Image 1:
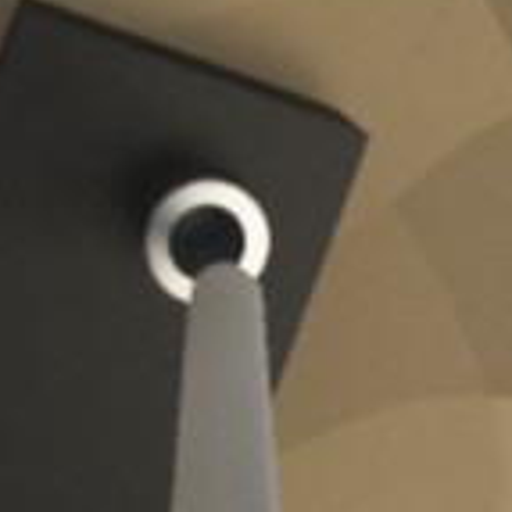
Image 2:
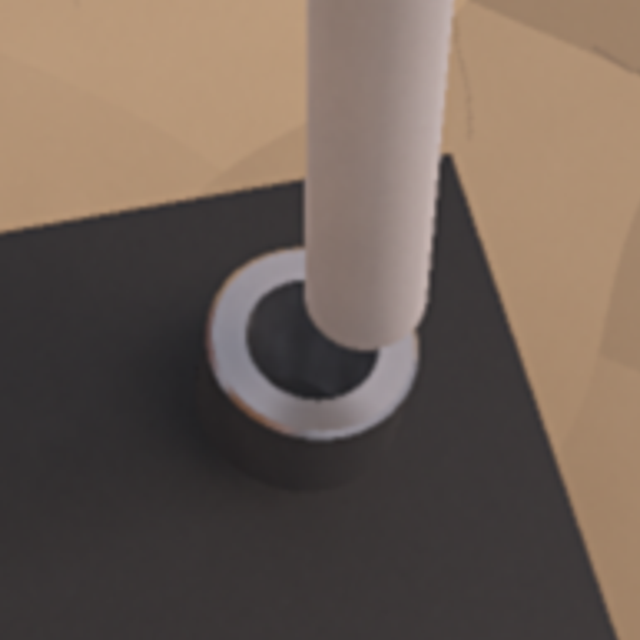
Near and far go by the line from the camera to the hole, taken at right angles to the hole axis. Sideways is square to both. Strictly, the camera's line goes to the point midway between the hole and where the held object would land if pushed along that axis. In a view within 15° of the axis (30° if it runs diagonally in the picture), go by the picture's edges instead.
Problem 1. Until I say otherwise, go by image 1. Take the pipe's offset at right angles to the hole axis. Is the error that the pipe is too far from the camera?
Yes
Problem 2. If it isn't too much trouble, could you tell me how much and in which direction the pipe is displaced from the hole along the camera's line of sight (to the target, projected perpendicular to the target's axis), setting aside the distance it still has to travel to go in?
3 mm away from the camera
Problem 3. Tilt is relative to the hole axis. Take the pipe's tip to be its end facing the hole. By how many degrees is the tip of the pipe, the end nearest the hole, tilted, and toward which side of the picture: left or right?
7.7° to the right
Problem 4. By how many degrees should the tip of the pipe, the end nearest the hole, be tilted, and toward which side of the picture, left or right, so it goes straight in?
7.7° to the left
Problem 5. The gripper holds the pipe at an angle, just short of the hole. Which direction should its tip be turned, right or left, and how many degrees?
Left, 7.7 degrees
